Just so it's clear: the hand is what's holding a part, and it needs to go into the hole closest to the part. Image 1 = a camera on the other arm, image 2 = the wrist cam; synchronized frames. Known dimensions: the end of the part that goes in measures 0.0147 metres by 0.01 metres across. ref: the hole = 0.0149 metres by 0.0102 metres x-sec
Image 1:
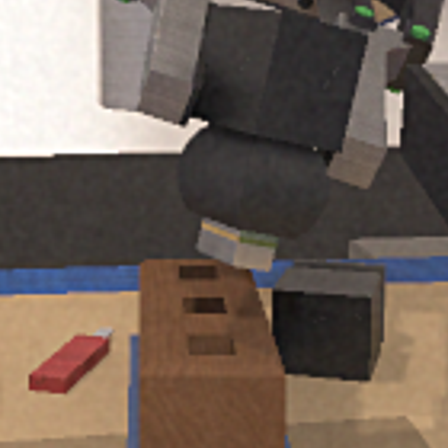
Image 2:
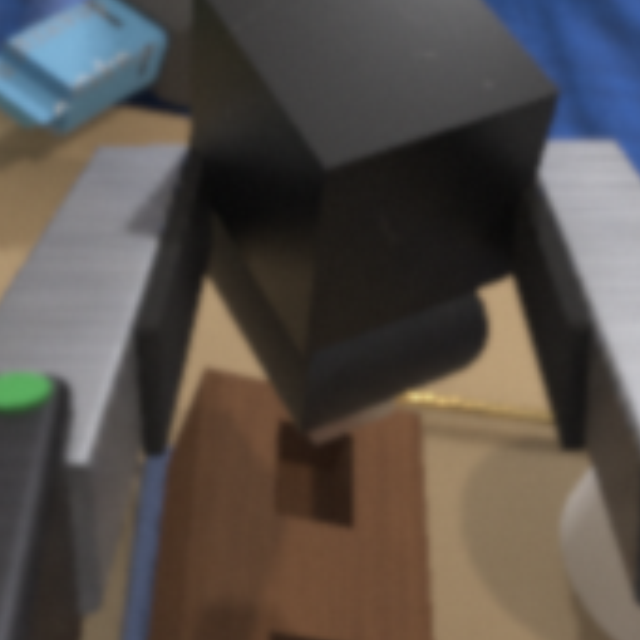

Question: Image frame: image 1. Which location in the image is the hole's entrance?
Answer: x=210, y=344

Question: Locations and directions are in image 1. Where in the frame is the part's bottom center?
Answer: x=232, y=261

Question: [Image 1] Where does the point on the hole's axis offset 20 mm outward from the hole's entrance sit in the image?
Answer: x=210, y=255

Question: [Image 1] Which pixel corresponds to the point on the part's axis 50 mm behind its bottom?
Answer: x=285, y=37

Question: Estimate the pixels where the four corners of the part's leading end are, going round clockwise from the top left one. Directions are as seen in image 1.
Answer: x=197, y=251, x=232, y=256, x=267, y=271, x=232, y=265

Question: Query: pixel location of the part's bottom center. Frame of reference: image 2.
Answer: x=323, y=384

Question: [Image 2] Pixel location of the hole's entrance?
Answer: x=315, y=472

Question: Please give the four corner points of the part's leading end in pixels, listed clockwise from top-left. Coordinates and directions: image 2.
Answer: x=260, y=353, x=331, y=326, x=388, y=415, x=315, y=444

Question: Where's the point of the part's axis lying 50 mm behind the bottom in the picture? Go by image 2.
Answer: x=367, y=67

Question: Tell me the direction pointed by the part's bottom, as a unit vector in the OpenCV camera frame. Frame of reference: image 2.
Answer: [-0.09, 0.66, 0.74]

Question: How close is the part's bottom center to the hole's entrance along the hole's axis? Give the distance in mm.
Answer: 18.4 mm

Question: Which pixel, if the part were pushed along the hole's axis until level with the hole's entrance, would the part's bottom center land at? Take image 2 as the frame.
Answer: x=278, y=476

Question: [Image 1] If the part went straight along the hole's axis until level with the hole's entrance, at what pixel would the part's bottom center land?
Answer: x=231, y=342

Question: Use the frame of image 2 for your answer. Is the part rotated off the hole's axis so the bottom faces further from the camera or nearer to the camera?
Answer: further

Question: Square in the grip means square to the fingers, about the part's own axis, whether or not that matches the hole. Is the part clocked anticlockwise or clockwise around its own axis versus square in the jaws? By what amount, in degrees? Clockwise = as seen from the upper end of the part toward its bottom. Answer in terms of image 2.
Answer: anticlockwise, 27.9 deg

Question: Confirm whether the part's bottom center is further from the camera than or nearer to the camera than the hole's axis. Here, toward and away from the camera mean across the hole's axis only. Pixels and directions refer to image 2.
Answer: nearer

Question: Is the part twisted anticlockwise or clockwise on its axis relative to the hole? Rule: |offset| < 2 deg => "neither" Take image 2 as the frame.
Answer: anticlockwise

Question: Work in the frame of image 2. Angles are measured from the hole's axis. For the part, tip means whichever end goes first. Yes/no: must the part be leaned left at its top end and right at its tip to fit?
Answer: no

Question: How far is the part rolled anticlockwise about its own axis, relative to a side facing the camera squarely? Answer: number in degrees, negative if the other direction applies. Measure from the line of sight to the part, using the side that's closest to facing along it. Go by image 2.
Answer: 34.3

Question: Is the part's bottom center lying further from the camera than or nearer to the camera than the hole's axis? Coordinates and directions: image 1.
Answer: further

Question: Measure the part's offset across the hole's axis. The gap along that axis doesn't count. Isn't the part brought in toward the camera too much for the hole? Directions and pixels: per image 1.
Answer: No
